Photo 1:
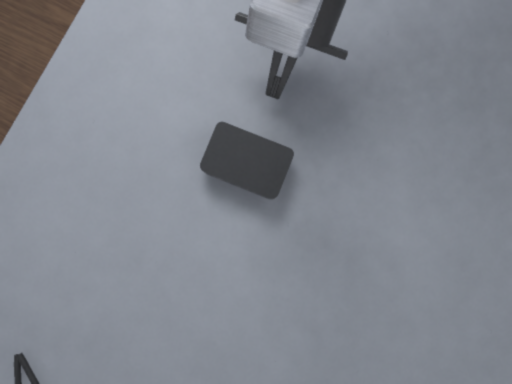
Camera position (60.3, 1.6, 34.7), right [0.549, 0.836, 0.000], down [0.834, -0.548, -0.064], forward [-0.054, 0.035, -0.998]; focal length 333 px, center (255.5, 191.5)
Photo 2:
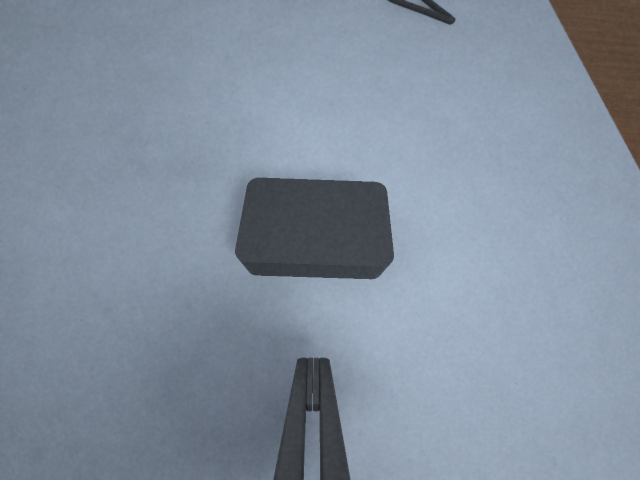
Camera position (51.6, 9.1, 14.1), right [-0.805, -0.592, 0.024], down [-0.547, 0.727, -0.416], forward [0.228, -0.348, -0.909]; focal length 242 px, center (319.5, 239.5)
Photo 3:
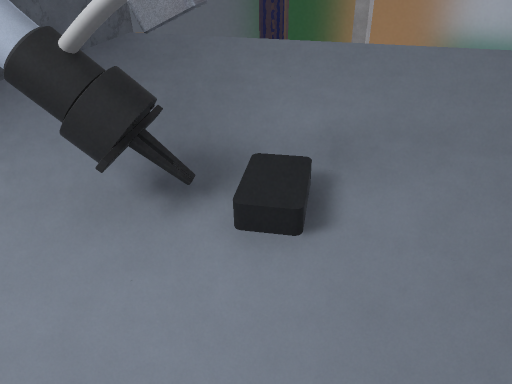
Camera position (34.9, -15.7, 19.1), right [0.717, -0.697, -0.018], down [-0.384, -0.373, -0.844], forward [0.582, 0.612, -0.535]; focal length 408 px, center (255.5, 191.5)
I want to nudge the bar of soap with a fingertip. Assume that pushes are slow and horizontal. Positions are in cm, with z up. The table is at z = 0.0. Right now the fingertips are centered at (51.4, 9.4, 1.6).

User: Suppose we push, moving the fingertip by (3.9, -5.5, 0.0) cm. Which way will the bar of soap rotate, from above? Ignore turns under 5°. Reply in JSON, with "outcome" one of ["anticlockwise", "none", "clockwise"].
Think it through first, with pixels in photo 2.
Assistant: The push goes from (313, 360) to (315, 229).
In photo 2, it goes mostly up.
The center of mass is at (315, 228).
The push's line passes through the center of mass.
Pushing up, through the center of mass, slides it with almost no turn.
Answer: {"outcome": "none"}
